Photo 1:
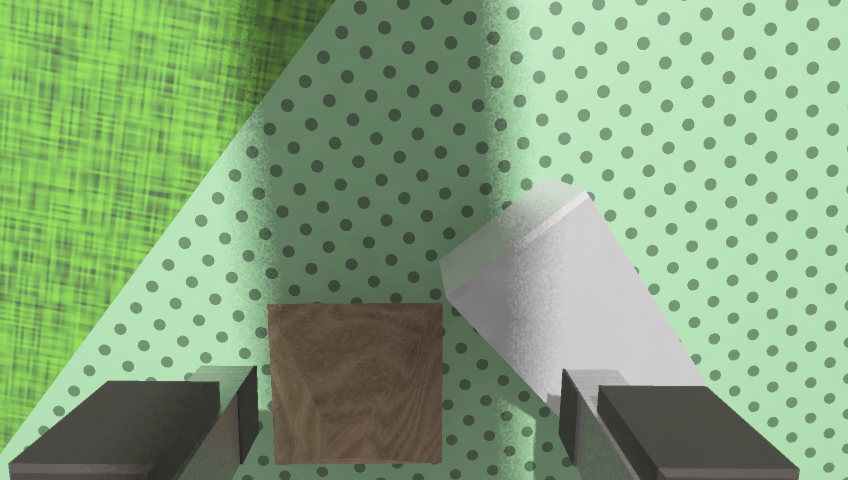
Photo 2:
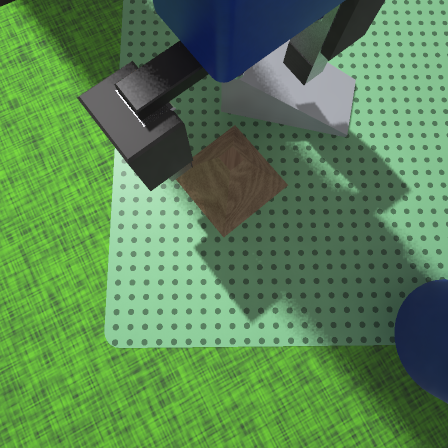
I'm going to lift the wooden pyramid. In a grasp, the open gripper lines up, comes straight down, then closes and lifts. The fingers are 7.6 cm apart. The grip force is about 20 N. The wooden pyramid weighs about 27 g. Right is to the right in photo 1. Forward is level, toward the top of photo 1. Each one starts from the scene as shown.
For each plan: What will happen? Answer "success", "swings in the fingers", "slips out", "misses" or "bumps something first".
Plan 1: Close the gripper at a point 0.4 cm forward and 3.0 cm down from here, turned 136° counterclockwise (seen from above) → slips out
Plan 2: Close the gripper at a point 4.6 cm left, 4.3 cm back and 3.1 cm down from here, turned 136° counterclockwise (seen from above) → misses
